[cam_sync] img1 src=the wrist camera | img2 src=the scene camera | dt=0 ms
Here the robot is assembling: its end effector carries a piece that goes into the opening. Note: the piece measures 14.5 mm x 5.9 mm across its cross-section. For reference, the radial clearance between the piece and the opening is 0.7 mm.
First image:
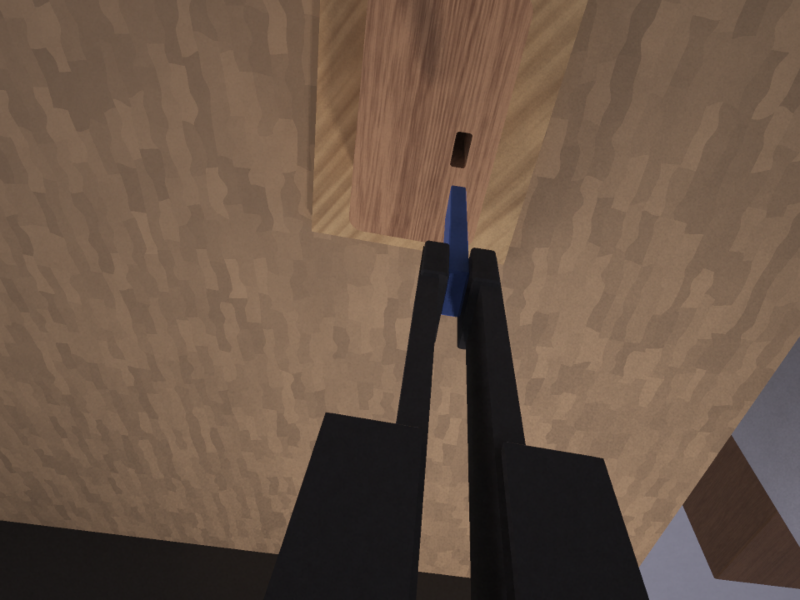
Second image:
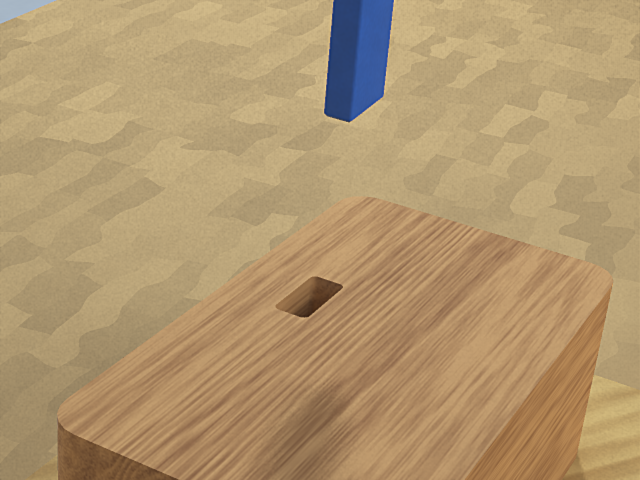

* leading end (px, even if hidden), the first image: (455, 203)
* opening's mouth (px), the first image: (461, 150)
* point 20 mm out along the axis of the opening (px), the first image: (461, 164)
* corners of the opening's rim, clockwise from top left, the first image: (456, 131), (473, 133), (465, 168), (449, 166)
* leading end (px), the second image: (353, 107)
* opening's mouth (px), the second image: (309, 296)
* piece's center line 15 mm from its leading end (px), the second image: (361, 32)
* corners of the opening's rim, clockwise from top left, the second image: (272, 307), (313, 275), (345, 285), (306, 319)
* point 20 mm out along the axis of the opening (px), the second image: (318, 203)
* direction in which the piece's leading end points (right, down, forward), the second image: [-0.08, 0.87, 0.49]
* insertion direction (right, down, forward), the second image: [-0.08, 0.89, 0.45]
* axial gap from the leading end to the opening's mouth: 36.2 mm
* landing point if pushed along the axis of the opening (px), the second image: (337, 276)
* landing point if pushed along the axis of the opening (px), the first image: (455, 172)
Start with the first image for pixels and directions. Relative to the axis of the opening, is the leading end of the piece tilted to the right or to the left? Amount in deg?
0°
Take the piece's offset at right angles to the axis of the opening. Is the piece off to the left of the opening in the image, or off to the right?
It's off to the left.
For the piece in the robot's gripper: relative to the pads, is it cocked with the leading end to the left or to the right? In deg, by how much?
0°
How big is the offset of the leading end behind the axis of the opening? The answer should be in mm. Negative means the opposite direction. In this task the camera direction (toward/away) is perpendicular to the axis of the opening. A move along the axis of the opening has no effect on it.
9.9
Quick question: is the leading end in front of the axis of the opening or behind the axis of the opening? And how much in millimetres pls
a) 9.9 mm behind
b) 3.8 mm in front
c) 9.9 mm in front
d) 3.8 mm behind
a
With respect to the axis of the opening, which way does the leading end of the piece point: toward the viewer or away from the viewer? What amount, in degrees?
3° away
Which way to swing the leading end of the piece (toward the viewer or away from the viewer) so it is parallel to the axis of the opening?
toward
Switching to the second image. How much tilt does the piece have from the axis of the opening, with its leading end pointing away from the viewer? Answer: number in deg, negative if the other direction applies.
3
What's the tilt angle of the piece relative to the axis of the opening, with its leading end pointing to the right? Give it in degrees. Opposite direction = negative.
0
